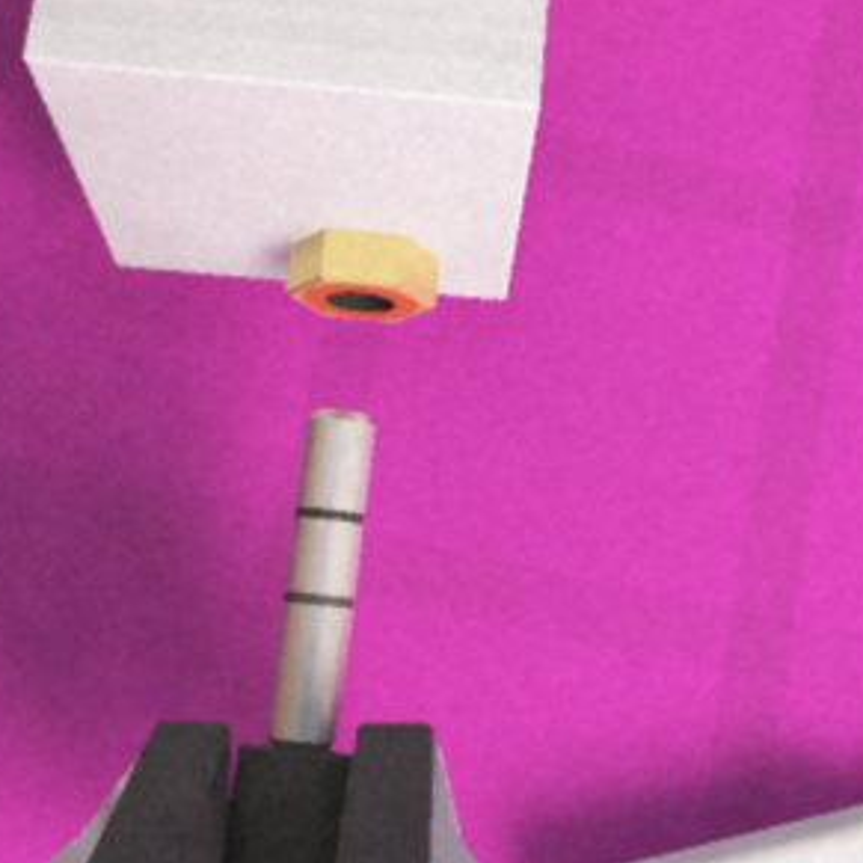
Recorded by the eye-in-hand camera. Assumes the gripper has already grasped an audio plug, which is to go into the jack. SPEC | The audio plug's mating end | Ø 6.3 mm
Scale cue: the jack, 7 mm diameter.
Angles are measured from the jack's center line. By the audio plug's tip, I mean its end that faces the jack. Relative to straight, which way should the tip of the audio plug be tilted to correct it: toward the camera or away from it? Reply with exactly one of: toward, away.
away
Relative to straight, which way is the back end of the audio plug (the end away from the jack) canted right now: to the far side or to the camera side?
Far side
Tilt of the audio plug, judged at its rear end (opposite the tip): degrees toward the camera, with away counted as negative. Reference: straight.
-6.9°
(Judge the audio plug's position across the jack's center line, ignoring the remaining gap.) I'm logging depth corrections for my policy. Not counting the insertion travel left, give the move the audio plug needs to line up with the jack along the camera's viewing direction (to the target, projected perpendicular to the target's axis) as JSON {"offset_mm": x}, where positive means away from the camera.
{"offset_mm": 1.9}
